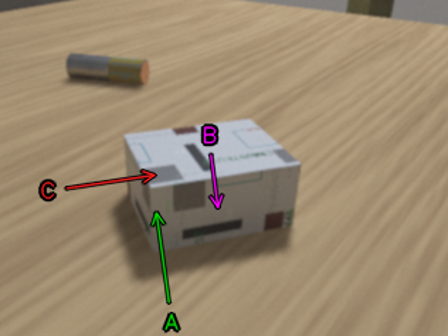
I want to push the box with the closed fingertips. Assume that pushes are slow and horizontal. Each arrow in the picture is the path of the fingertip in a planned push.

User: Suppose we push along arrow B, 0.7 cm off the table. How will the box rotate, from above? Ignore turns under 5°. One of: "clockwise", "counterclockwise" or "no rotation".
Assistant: clockwise
